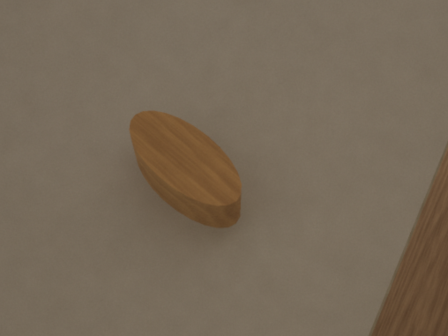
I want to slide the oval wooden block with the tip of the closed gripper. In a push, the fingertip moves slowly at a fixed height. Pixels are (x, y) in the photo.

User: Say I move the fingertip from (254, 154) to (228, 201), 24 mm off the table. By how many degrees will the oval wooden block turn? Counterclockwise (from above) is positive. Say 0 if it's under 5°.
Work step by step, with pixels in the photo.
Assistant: In the photo, it goes mostly down.
The center of mass is at (185, 168). Projected to the push's height, it's at (184, 163).
The push's line passes right of the center of mass.
Pushing down, right of the center of mass, turns it clockwise.
Answer: -27
